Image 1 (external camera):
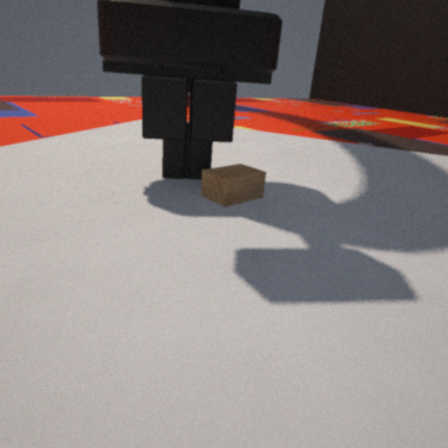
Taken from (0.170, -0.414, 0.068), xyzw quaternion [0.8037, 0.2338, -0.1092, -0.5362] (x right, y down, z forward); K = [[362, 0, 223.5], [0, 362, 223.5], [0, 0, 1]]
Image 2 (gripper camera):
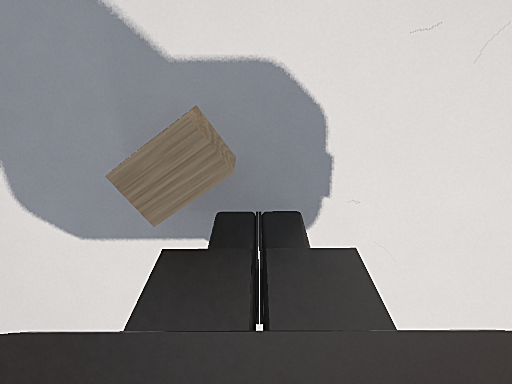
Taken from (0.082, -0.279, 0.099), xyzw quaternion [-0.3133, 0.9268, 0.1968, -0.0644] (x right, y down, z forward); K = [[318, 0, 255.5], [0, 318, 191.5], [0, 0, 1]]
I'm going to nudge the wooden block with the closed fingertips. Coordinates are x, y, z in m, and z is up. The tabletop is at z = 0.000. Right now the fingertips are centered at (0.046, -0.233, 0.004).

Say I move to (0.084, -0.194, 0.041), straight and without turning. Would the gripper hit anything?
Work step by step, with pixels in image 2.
Path of the gripper's tip: (258, 235) to (43, 340)
Height above the table: 0.004 m to 0.041 m
Nothing is in the way.
Answer: No

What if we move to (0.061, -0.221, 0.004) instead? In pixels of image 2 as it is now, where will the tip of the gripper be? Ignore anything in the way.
(202, 238)

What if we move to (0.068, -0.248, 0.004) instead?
(231, 165)
